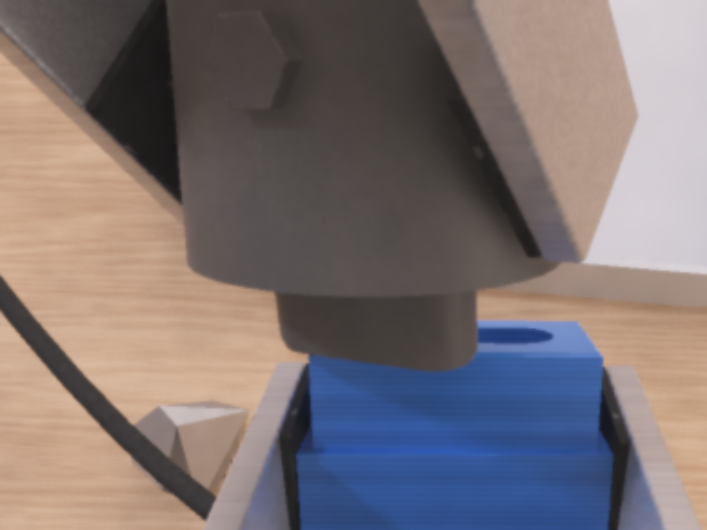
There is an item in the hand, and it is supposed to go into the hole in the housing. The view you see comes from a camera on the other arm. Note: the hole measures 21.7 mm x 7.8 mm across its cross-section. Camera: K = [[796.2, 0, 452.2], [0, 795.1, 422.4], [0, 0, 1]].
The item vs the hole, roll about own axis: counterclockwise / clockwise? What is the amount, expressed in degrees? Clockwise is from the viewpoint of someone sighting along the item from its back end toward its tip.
Clockwise, 26°

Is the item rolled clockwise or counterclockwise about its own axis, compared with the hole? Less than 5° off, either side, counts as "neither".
Clockwise

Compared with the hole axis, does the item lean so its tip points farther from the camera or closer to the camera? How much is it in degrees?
Farther, 5°

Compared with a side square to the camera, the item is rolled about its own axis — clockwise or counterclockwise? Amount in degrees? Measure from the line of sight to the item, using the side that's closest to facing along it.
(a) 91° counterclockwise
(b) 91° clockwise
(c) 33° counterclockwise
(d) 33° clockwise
d

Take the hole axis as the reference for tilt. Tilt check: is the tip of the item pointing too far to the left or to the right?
right

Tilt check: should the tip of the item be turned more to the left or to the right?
left

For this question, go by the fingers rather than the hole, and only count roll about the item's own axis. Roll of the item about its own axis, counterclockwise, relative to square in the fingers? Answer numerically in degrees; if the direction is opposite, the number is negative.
+5

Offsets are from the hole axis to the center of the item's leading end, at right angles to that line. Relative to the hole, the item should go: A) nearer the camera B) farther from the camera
B

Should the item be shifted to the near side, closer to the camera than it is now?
No

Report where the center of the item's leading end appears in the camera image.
(376, 350)

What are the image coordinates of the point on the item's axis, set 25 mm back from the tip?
(354, 70)

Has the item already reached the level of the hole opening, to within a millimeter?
Yes

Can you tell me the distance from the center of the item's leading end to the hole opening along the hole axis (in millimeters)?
0.9 mm

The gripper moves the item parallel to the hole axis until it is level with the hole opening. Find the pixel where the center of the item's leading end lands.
(376, 359)
